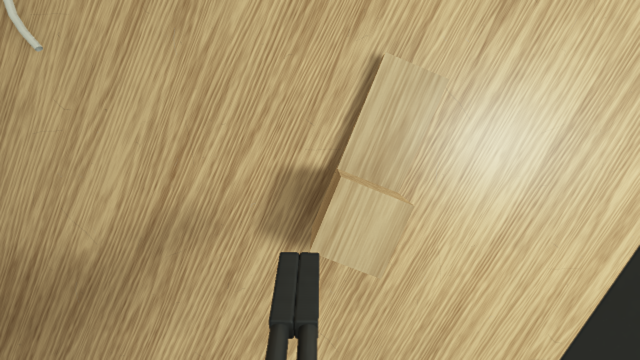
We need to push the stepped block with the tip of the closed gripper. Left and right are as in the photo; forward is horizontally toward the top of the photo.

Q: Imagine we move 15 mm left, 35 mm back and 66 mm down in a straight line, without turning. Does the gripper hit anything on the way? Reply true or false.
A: false
